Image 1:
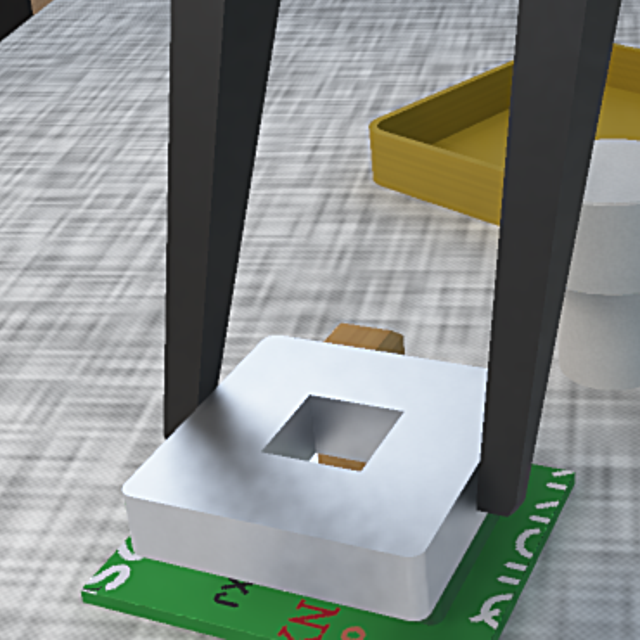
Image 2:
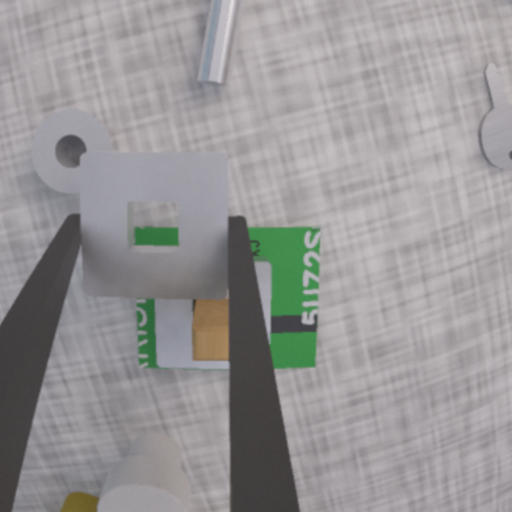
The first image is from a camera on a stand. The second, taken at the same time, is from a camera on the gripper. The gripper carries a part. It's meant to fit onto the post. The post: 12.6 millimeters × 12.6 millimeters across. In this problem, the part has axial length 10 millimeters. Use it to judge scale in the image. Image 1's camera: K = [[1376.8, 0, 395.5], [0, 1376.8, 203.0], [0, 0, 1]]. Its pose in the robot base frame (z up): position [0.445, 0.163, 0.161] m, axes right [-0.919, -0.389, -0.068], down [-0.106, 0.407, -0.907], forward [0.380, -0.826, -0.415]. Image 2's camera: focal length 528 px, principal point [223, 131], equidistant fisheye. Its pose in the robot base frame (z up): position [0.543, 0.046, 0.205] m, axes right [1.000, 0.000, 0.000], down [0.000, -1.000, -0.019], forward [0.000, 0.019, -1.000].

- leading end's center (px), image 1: [340, 491]
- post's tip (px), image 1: [355, 339]
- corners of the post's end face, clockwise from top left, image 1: [341, 322], [391, 330], [369, 357], [318, 349]
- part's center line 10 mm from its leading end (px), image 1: [334, 432]
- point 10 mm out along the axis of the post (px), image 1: [350, 288]
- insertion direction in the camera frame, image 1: [0.07, 0.91, 0.42]
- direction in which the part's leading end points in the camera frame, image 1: [0.07, 0.91, 0.42]
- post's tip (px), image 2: [211, 345]
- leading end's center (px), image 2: [157, 222]
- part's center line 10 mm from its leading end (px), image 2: [153, 227]
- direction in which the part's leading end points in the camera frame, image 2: [0.00, 0.02, 1.00]
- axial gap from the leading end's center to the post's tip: 0.10 cm
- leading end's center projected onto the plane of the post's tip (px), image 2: [157, 221]
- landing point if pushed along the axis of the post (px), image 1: [340, 497]
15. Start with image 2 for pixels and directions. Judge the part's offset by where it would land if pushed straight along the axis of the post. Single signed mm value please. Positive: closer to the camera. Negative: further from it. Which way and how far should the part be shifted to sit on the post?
-35.6
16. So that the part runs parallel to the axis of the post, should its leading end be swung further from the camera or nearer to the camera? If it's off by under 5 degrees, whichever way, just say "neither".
neither
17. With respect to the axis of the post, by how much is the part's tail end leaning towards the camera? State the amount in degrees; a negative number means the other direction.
0
